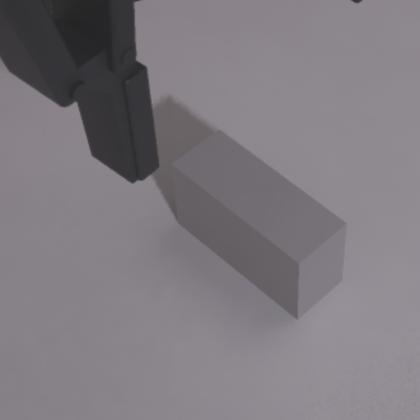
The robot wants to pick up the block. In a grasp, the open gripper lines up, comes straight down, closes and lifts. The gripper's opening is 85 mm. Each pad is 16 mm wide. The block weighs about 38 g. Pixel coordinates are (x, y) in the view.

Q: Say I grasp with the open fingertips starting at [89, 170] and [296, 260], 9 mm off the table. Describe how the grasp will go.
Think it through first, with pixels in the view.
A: Way in: a finger hits the block at [327, 210].
Answer: A finger hits the block on the way in.
